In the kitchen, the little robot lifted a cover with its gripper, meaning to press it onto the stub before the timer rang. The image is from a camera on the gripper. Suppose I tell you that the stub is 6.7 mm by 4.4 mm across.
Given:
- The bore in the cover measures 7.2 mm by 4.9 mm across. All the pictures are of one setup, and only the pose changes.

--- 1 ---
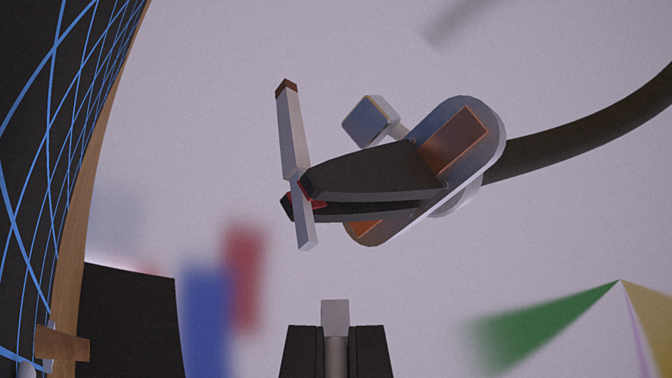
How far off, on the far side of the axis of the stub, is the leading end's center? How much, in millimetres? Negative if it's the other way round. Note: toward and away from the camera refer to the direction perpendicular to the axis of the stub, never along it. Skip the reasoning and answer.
0.9
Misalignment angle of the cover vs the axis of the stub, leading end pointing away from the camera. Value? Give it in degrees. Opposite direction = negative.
11
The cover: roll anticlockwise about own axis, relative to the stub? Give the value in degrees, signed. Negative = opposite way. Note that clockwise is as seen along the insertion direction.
39
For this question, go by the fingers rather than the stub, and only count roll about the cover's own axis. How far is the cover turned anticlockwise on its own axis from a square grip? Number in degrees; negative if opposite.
1
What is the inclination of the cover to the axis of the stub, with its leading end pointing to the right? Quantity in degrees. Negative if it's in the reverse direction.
9

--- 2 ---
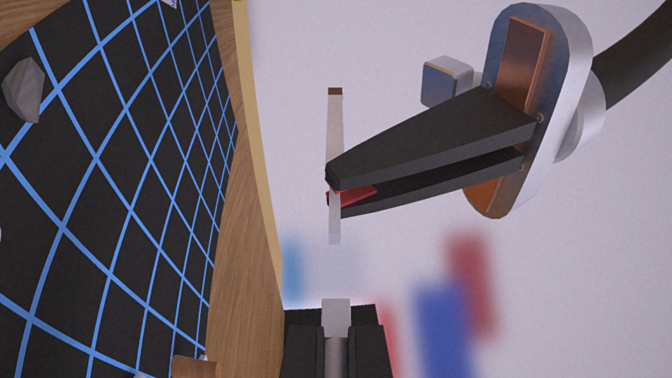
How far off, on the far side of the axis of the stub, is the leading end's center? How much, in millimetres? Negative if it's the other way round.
6.8
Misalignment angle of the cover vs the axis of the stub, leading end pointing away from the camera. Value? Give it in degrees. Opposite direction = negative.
0
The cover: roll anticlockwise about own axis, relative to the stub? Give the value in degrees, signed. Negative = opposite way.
0
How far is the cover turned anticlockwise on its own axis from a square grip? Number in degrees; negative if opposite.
0
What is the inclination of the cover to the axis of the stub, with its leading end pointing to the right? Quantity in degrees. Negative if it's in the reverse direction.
0

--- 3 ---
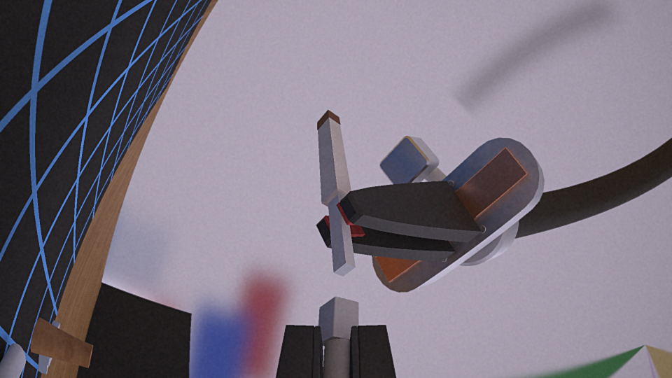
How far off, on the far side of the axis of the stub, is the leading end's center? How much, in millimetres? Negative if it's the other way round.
3.5
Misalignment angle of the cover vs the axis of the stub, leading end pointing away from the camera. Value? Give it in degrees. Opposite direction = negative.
-6
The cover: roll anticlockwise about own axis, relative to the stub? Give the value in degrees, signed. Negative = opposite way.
10
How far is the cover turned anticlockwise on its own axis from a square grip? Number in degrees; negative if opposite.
-29
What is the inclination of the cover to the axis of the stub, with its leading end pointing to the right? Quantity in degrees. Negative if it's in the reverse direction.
7

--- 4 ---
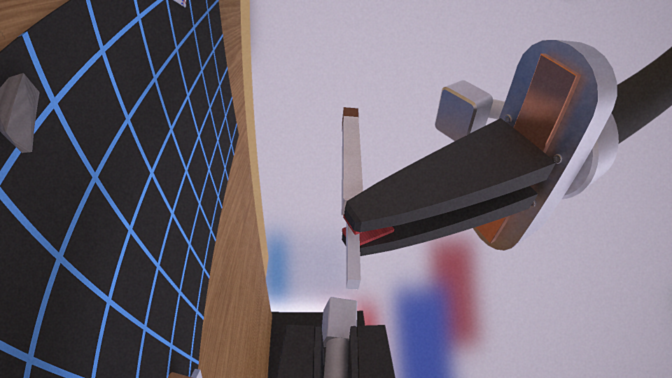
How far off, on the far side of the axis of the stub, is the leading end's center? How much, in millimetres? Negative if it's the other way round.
-0.3
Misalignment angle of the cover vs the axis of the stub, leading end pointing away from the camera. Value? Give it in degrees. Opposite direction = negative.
-1
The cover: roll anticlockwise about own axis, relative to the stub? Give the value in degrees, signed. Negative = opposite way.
-9
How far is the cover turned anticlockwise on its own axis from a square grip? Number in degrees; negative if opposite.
-13
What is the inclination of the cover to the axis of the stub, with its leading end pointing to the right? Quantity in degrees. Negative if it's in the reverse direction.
2

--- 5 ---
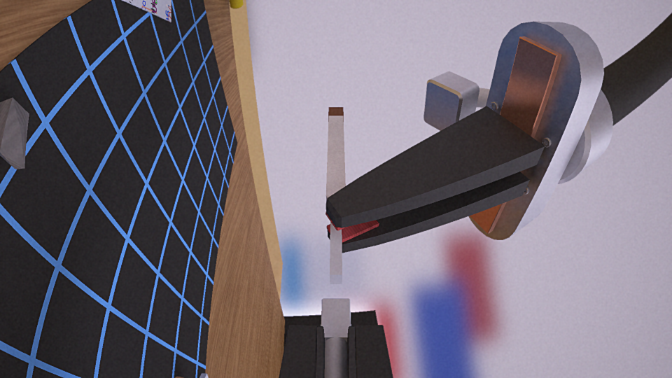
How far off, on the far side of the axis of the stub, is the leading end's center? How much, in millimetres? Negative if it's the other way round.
0.0
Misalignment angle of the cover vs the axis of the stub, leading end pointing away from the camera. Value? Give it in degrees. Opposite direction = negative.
0
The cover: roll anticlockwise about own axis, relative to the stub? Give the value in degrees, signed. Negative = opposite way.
0
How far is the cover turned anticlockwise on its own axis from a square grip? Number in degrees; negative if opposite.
0
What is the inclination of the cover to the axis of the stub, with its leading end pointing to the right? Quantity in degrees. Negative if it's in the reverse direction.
0

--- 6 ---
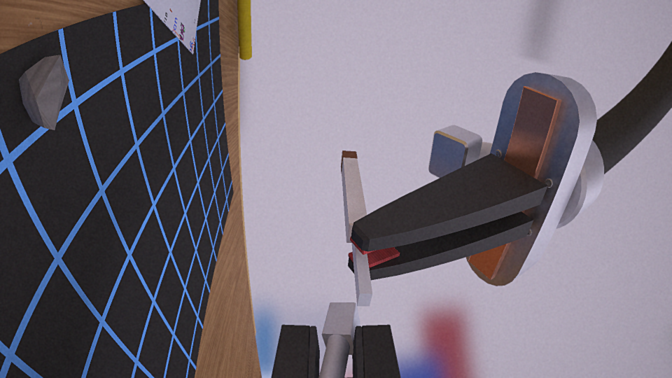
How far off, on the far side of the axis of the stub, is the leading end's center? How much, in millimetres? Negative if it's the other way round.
3.0
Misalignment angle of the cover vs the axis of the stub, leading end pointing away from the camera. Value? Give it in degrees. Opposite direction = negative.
3
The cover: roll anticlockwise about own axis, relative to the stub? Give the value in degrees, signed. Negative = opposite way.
14
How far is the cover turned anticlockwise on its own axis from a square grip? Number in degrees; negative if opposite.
9
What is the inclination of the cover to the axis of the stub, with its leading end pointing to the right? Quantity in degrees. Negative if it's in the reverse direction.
11

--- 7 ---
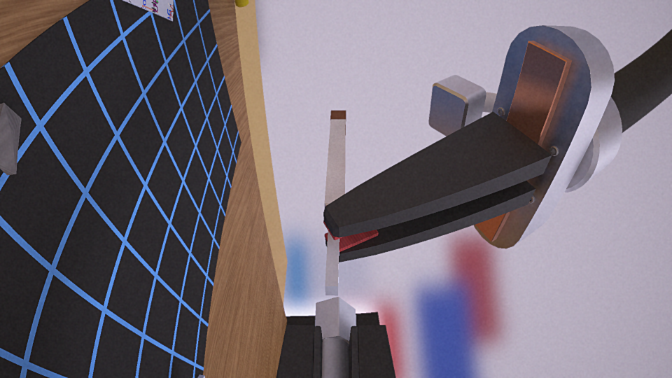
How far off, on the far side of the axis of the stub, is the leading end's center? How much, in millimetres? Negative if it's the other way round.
0.2
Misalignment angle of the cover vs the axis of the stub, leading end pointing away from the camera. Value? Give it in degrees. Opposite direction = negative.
0
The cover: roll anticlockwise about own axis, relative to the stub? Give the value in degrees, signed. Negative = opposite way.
32
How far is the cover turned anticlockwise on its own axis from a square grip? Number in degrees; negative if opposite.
32
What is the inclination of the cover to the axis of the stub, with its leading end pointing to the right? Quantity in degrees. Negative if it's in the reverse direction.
-2

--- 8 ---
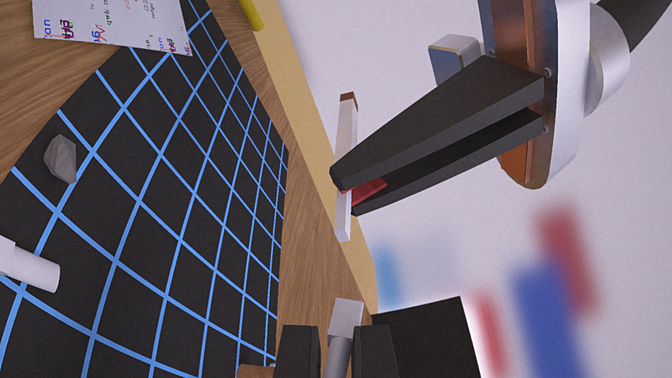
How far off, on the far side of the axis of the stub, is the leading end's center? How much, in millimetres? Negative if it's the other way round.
2.5
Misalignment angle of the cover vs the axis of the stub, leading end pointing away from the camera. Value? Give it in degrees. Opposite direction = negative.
1
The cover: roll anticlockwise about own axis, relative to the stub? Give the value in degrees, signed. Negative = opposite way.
-17
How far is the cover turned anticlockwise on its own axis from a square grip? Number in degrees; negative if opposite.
0
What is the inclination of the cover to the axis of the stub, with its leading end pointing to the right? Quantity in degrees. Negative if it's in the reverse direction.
8
